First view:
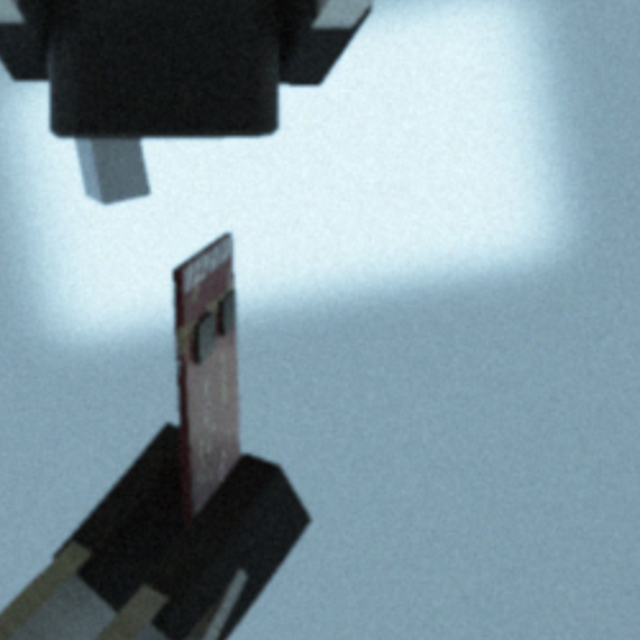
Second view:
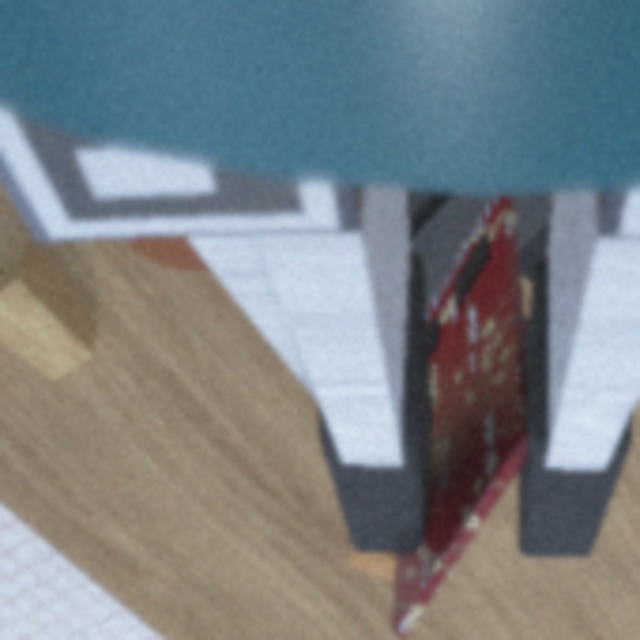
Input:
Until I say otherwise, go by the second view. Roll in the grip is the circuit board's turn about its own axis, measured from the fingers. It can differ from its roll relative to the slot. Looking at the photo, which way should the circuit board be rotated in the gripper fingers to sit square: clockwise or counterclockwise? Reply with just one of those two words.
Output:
counterclockwise
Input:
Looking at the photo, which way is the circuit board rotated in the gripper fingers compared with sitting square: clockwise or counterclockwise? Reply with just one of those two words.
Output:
clockwise
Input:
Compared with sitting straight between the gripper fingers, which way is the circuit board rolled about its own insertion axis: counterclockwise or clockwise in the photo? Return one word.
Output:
clockwise
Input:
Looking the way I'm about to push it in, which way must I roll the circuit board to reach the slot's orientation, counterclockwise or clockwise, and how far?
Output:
Clockwise, 13°.
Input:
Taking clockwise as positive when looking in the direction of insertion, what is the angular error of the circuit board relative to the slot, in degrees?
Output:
-13°
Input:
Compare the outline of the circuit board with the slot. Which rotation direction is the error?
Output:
Counterclockwise
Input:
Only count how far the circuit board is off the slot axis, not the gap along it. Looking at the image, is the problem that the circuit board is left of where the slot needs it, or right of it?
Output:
It's right of it.
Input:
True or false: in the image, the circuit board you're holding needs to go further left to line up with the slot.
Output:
True
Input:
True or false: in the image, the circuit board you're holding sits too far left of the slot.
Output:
False
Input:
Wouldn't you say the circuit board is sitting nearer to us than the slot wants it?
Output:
No
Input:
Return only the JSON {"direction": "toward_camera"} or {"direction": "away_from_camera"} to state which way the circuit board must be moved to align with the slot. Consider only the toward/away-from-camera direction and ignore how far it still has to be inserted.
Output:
{"direction": "toward_camera"}
